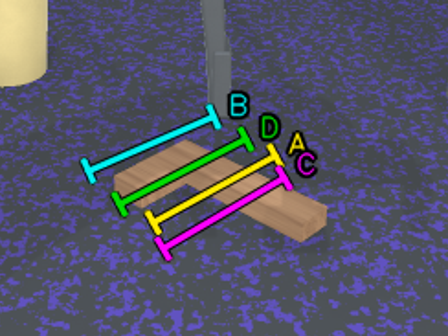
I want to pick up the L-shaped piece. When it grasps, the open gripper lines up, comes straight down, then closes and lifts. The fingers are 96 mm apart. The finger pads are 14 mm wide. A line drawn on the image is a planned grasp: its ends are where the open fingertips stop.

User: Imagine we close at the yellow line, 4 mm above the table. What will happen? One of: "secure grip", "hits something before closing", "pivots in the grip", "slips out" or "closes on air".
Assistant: secure grip
